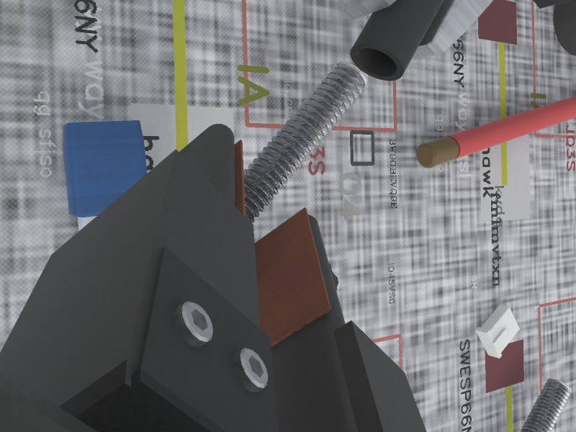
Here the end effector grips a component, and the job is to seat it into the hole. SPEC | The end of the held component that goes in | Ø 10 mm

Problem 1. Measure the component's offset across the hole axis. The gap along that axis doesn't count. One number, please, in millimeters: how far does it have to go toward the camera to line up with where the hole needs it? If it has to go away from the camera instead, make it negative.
-1 mm
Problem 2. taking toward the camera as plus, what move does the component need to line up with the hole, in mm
-1 mm
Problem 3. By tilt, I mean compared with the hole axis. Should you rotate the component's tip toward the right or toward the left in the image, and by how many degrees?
Toward the left, 10°
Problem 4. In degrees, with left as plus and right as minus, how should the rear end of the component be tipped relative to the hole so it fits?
-10°
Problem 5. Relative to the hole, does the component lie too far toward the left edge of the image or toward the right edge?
It lies too far toward the left edge.
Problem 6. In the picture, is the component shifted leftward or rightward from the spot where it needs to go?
It's shifted leftward.
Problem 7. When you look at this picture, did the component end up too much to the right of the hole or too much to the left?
left
